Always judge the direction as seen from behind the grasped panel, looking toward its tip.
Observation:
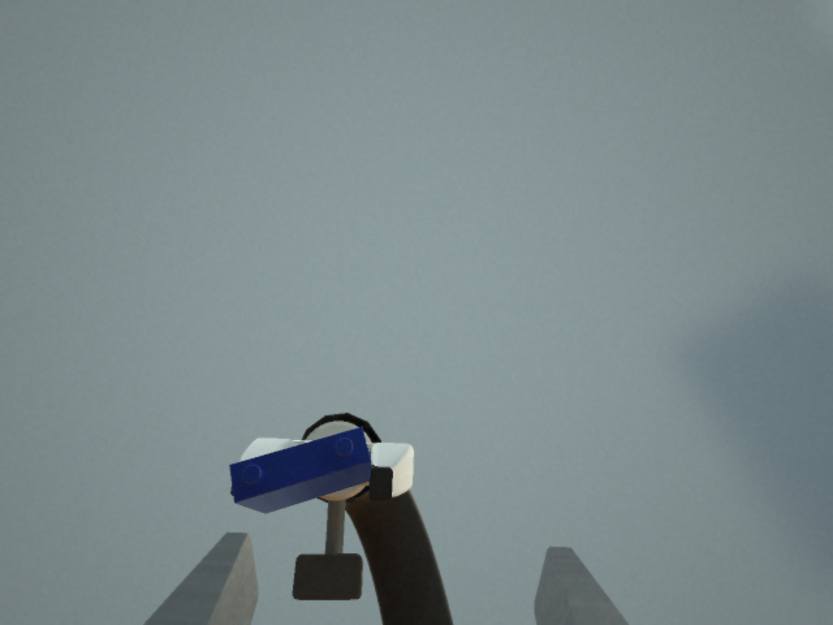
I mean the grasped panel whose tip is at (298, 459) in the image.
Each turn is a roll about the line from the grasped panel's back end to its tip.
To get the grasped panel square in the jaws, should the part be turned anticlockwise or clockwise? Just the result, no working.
Anticlockwise
